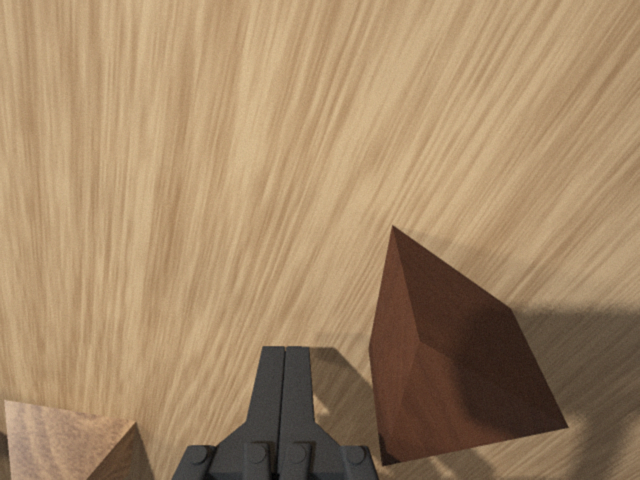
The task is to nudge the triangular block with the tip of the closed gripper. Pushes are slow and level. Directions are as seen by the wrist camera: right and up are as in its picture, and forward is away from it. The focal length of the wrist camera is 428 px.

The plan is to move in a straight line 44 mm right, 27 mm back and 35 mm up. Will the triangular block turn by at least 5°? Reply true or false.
true

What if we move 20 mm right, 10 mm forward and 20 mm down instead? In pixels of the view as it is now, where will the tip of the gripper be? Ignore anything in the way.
(343, 407)
